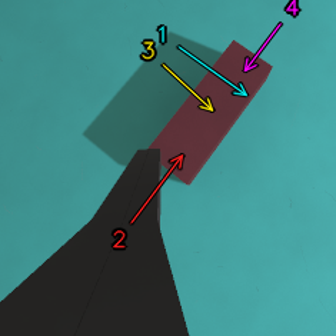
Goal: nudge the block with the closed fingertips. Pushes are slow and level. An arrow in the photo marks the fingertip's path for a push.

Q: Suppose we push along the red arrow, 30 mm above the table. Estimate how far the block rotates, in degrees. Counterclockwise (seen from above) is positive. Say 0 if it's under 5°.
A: 0
